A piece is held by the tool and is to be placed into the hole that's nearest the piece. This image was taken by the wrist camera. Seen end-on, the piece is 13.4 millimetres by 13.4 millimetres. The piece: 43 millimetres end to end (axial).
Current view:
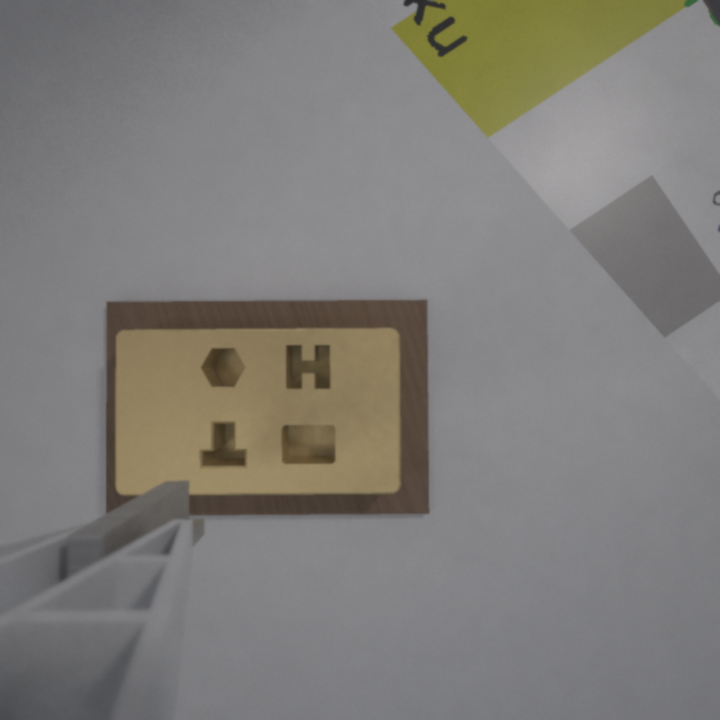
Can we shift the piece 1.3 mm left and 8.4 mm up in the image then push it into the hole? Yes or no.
No. Swing the piece's rear end 2.3 degrees left and 2.1 degrees down in the image, pivoting on its leading end. Then make that move, and slide it straight in.
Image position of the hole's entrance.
[223, 445]
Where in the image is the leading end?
[178, 507]
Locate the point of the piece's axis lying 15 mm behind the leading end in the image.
[154, 525]
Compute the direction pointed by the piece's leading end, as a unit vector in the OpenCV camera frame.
[-0.04, 0.05, 1.00]
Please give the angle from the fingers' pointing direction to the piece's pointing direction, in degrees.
3.1
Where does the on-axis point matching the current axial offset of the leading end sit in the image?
[172, 473]
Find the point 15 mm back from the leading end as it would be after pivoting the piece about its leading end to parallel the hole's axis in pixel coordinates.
[151, 527]
